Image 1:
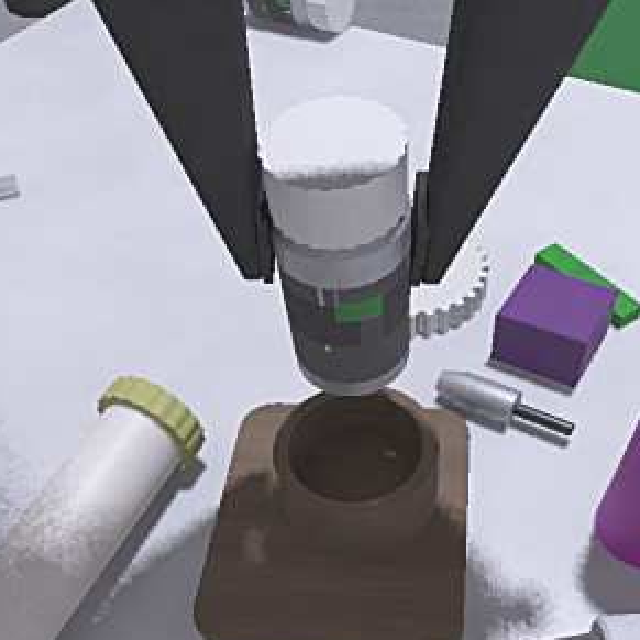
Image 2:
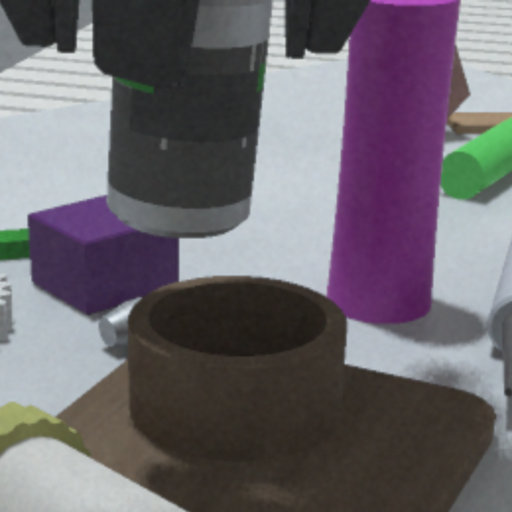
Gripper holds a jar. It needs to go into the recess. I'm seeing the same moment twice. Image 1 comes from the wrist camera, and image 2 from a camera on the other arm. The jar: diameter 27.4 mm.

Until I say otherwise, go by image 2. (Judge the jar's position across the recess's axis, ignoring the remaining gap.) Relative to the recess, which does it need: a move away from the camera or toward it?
toward
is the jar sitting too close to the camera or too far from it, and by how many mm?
too far from the camera, 5.3 mm
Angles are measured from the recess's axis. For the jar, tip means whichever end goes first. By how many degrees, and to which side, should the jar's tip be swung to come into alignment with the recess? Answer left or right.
4.2 degrees, right
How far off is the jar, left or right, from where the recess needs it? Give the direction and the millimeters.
11.8 mm left
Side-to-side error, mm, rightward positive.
-11.8 mm
